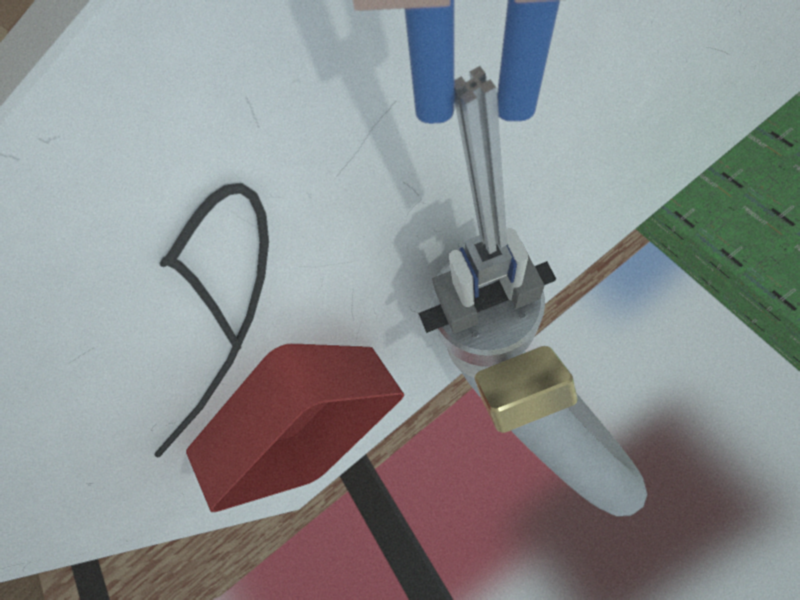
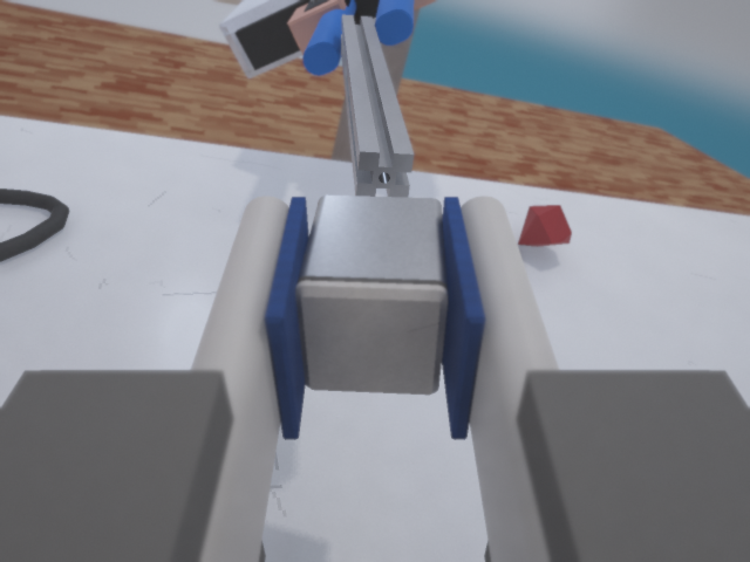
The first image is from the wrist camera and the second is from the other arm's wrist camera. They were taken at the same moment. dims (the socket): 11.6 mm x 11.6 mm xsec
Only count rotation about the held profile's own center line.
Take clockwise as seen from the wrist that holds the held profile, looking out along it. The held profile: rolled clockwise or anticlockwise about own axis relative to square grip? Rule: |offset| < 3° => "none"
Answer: Anticlockwise
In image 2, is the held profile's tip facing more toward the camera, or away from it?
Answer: Toward
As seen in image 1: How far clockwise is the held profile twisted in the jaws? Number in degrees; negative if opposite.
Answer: -28
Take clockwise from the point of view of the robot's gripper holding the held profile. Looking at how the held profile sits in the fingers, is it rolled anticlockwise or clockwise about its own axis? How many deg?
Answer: 28° anticlockwise
